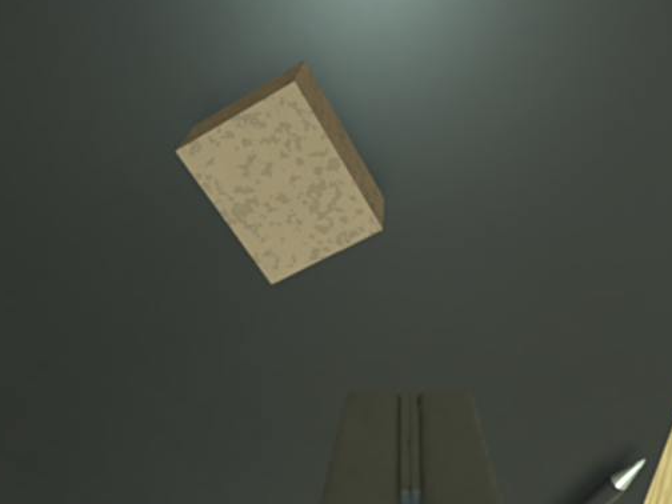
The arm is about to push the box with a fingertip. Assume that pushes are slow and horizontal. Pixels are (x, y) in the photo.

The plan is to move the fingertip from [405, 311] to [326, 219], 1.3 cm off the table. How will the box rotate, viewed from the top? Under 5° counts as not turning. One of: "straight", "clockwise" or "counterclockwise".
straight
